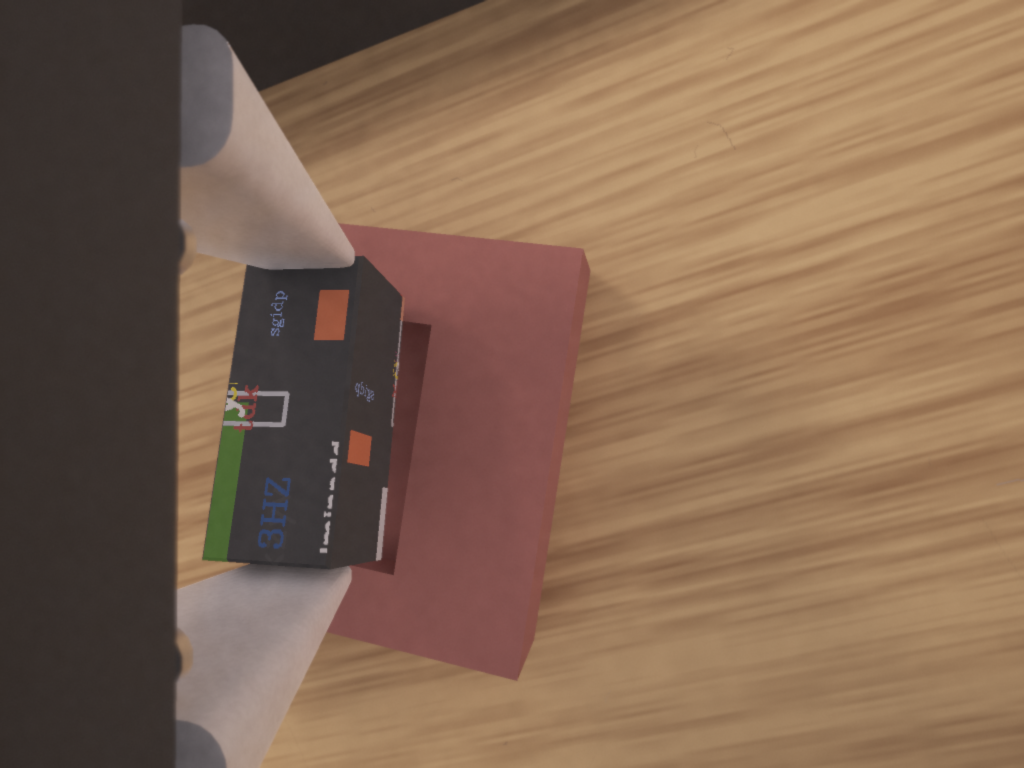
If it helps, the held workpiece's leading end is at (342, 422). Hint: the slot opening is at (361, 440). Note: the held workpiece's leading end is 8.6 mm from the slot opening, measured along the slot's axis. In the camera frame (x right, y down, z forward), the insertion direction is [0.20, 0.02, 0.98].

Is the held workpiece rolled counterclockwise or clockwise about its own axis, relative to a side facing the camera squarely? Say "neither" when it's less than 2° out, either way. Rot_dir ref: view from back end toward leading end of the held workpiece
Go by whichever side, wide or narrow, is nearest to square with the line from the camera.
counterclockwise
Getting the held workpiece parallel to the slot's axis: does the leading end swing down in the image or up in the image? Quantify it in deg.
up, 10°
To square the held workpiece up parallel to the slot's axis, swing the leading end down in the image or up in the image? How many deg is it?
up, 10°
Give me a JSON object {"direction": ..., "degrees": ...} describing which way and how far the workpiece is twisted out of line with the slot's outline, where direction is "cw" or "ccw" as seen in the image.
{"direction": "ccw", "degrees": 8}
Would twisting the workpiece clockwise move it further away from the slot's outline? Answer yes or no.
No
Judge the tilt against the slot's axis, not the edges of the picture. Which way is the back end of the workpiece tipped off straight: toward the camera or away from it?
The back end is tipped toward the camera.
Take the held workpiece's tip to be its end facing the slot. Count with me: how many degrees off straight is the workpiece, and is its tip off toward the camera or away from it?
3 degrees, away from the camera.
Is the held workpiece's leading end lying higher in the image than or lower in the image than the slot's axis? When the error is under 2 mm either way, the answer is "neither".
higher
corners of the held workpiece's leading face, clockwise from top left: (309, 303), (402, 302), (379, 555), (278, 549)
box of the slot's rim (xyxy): [293, 310, 431, 575]
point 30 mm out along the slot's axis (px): (281, 453)
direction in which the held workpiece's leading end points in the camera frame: [0.16, 0.21, 0.96]
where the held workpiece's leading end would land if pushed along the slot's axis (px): (361, 420)
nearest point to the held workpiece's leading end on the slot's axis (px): (342, 443)
